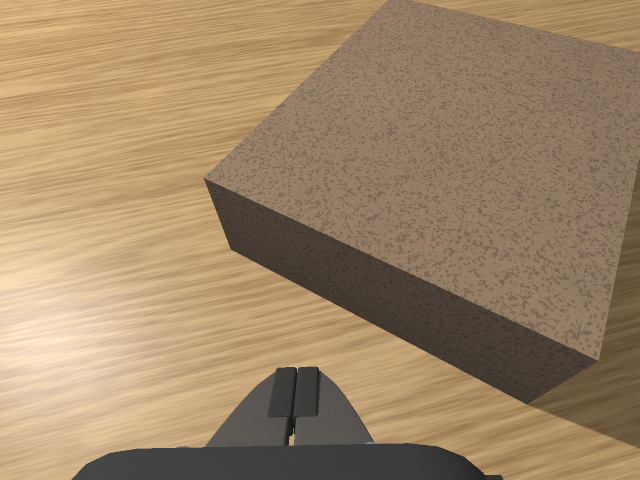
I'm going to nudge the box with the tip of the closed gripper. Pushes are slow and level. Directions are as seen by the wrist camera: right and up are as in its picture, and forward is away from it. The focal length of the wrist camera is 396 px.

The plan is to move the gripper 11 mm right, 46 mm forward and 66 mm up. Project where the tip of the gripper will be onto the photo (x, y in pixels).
(330, 184)

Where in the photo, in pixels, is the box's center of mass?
(444, 153)

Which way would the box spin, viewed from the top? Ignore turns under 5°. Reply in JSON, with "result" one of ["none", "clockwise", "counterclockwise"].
{"result": "clockwise"}
